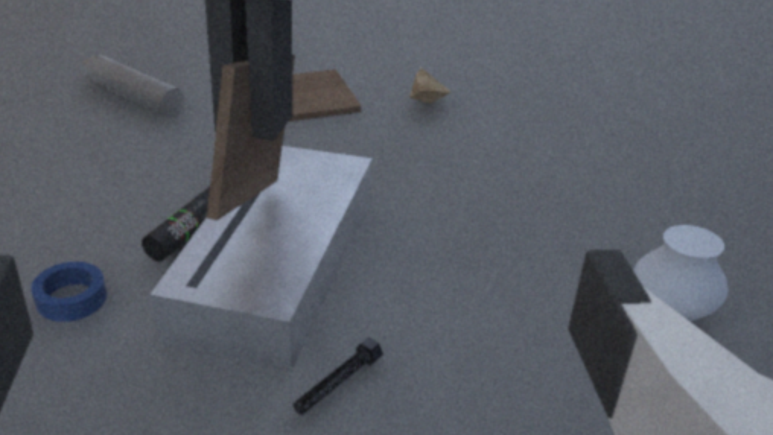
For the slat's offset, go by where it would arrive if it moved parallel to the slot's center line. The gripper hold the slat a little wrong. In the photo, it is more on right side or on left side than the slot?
Right side
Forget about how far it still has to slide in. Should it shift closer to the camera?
Yes
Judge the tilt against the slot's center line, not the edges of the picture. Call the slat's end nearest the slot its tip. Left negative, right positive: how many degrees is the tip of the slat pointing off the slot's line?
-11°
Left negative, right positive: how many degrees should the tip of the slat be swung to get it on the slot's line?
11°
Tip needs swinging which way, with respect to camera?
Away from the camera.
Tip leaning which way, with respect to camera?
Toward the camera.
